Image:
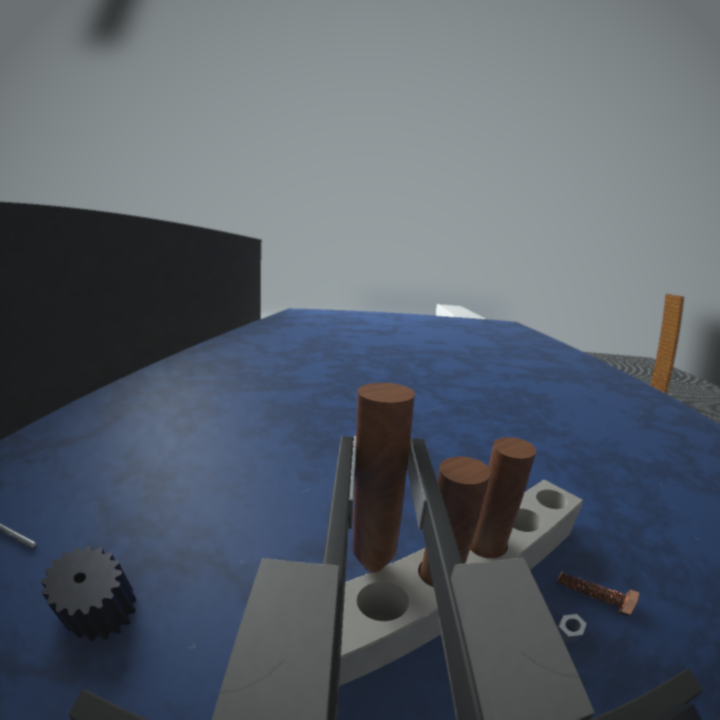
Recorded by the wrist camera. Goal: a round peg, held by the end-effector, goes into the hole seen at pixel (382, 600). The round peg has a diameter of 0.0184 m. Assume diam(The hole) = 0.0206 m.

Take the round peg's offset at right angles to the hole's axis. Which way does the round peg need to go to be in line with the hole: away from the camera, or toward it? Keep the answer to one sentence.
It needs to go toward the camera.
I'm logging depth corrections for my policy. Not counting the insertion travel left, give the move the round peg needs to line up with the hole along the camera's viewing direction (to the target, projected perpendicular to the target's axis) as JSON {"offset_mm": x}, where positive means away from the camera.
{"offset_mm": -19}
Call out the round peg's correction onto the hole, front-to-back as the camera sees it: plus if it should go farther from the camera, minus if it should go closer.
-19 mm
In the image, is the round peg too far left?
Yes
